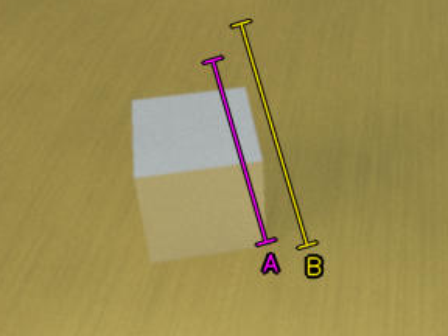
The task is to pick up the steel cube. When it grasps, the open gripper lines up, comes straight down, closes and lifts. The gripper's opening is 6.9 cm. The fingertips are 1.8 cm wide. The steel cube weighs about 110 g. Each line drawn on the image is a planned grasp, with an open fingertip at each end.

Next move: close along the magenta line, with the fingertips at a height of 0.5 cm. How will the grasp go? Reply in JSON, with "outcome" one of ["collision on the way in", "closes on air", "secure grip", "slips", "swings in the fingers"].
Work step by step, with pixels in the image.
Open fingertips: (212, 60) and (266, 242)
Way in: clear.
The fingers overlap it by 2.0 cm from their tips.
Width at the pads: 2.5 cm
Once gripped, the pads press on it about 5° from head-on.
Weight: about 110 g
Center of mass: (199, 173), 0.9 cm horizontally from the middle of where it's gripped
The pads can hold that.
Answer: {"outcome": "secure grip"}
